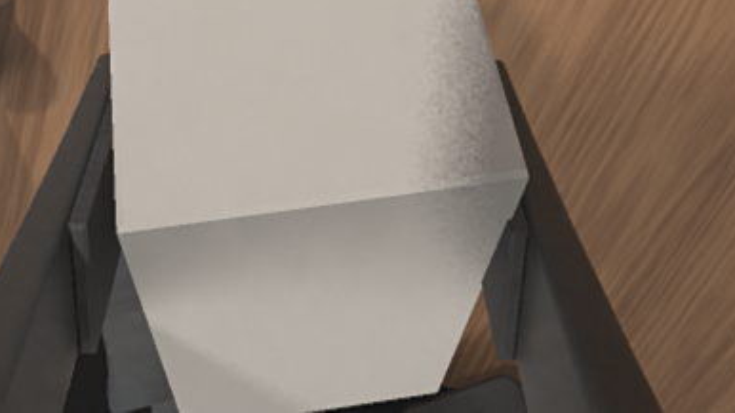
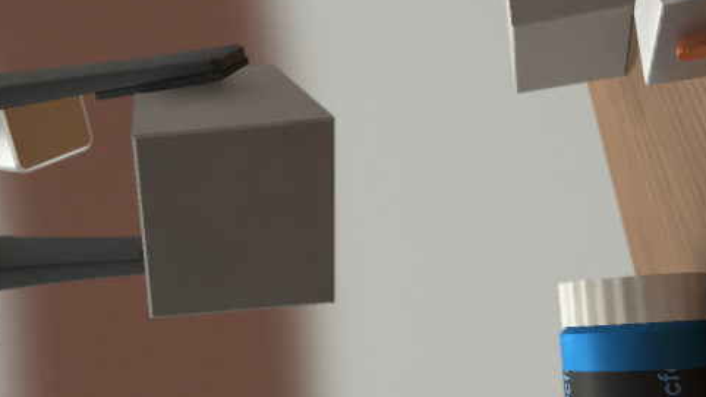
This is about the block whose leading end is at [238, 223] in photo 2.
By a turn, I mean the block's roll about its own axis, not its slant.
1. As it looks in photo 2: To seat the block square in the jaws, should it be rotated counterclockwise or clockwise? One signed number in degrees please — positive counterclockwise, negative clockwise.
9

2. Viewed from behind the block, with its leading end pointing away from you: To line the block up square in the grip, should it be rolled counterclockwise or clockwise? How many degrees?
Clockwise, 9°

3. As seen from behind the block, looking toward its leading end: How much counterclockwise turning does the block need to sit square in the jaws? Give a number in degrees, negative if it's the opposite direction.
-9

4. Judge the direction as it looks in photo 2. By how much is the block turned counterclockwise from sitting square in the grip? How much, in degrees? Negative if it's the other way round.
-9
